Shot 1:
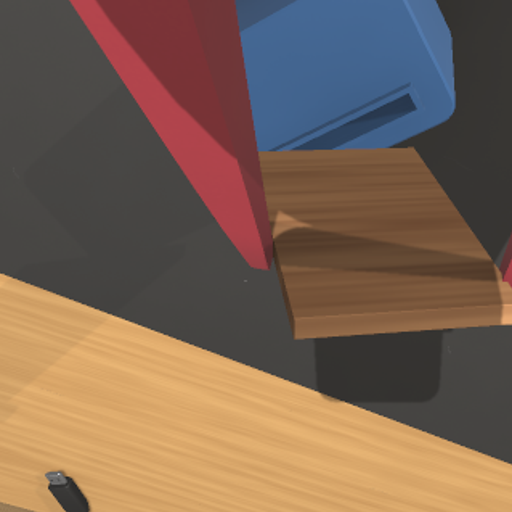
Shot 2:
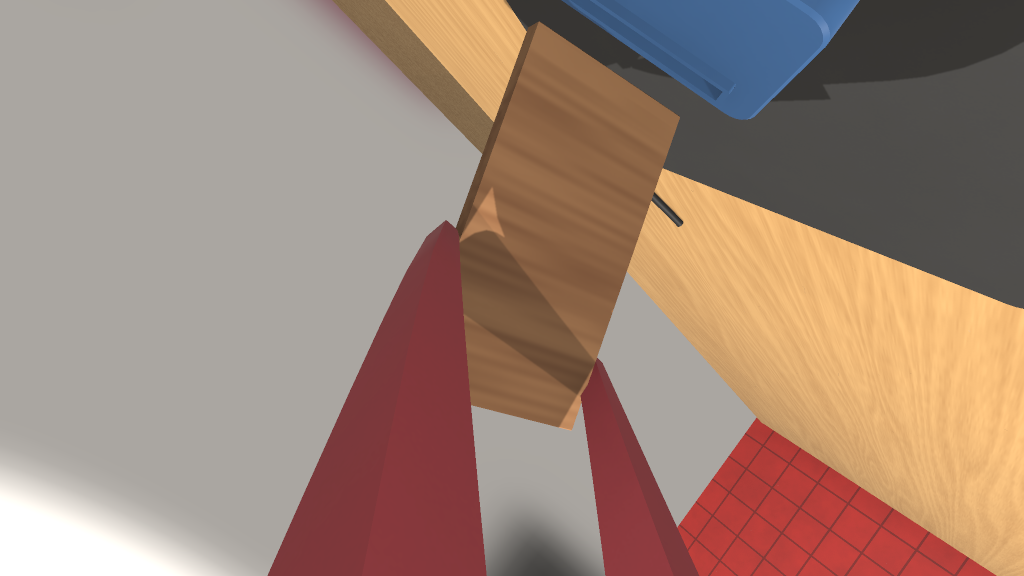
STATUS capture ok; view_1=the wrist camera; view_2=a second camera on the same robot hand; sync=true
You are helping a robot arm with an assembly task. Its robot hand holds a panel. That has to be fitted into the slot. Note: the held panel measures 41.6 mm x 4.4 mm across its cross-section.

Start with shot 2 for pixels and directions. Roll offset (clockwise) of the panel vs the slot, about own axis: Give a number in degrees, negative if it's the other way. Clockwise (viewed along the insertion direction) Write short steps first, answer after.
Across its tip, its midline runs from [533, 23] to [673, 117]
Matched to the slot, that would run from [520, 45] to [699, 103]
So it's rolled about 32° clockwise
=> 32
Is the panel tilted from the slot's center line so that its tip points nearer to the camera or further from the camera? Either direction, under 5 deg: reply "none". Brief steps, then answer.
If it were straight, the panel would be seen about 67° from end-on
It's seen about 65° from end-on
Its back end leans 67 - 65 = 2° nearer to the camera, so its tip points further from the camera
=> none
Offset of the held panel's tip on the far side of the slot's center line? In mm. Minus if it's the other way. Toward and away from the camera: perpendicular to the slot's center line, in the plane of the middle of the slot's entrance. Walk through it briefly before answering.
Shot 2: tip at [609, 74], slot at [640, 42]
Shot 1: tip at [333, 157], slot at [340, 135]
Let g be the gap along the axis, d the offset away from shot 2's camera, and s the offset to the right in shot 2
s ≈ -1.3 mm
In shot 2 it looks 9.0 mm out along the axis: 0.89 g + 0.45 d = 9.0
In shot 1 it looks 5.6 mm out along the axis: 0.49 g + 0.77 d - 0.41 s = 5.6
Solving: g = 10.0 mm, d = 0.2 mm
=> 0.2
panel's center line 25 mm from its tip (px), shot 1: [352, 198]
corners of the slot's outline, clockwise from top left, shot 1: [267, 160], [408, 93], [417, 109], [277, 174]
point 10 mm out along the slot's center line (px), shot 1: [337, 155]
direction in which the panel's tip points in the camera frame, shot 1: [-0.20, -0.57, 0.80]
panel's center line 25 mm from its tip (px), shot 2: [572, 179]
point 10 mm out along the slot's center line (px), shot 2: [613, 77]
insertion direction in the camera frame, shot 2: [0.60, -0.80, 0.03]
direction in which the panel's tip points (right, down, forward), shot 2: [0.33, -0.94, 0.05]
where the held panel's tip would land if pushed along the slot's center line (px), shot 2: [635, 39]
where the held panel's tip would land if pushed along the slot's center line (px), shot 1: [336, 138]
